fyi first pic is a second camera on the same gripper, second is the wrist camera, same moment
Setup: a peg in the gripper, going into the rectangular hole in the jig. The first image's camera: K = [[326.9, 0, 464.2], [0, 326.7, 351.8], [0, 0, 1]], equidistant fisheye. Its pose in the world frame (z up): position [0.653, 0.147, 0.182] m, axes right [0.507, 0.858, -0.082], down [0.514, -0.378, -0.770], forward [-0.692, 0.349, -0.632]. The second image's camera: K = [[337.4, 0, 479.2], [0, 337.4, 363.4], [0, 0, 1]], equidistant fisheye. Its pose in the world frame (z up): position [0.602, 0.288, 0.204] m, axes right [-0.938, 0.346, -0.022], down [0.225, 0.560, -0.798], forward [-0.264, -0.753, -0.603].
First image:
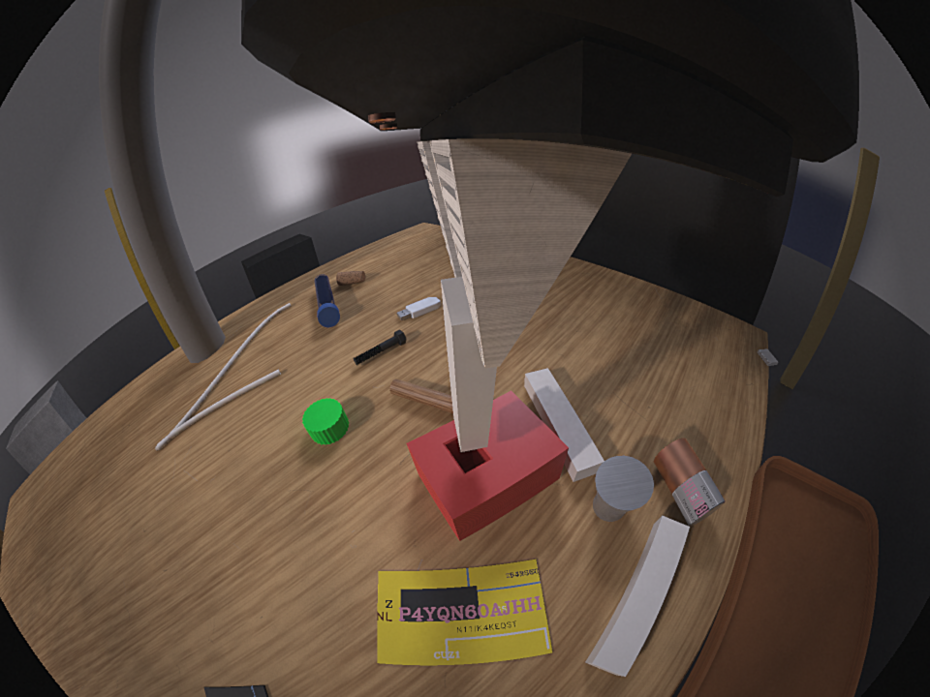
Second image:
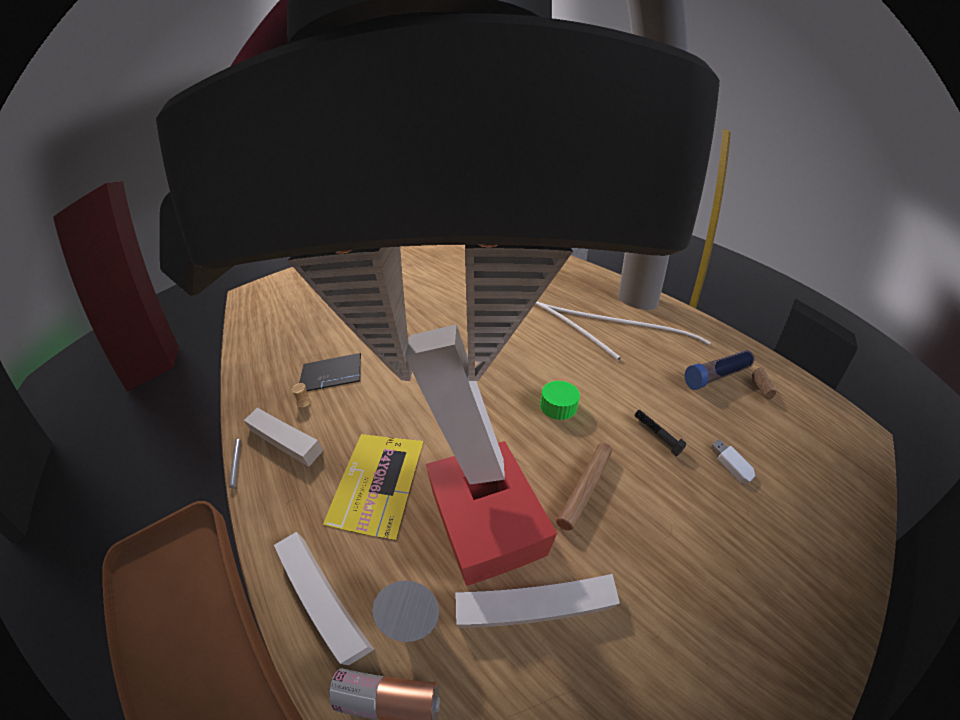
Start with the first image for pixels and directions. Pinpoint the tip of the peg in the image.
x=470, y=432
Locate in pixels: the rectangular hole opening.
x=467, y=451
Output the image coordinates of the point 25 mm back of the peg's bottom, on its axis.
x=470, y=408
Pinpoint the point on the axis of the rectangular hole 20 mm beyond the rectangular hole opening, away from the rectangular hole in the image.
x=464, y=428
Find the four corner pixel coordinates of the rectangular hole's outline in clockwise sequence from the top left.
x=444, y=443, x=469, y=431, x=491, y=458, x=464, y=472
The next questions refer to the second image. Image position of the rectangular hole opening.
x=486, y=483
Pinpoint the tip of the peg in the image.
x=486, y=471
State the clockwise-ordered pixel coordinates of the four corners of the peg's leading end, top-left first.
x=470, y=464, x=503, y=459, x=504, y=479, x=469, y=484
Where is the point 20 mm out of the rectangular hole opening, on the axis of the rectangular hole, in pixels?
x=486, y=463
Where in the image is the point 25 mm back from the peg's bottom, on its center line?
x=475, y=444
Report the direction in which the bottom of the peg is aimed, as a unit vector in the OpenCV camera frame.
[0.25, 0.76, 0.60]
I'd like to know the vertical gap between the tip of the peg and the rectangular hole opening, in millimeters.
16
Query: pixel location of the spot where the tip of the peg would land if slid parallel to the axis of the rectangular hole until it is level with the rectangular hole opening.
x=487, y=487
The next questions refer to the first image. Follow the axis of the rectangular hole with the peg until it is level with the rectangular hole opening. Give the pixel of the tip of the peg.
x=472, y=449
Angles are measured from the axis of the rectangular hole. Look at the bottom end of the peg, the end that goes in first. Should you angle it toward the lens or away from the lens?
toward
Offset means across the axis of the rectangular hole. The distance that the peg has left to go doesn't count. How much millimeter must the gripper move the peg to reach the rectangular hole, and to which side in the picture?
3 mm to the left
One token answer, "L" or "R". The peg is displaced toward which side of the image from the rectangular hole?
R
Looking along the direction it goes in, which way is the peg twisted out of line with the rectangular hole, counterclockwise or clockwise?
It's twisted 20° clockwise out of line.
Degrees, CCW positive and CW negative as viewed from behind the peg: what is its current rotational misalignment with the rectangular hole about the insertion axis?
-20°
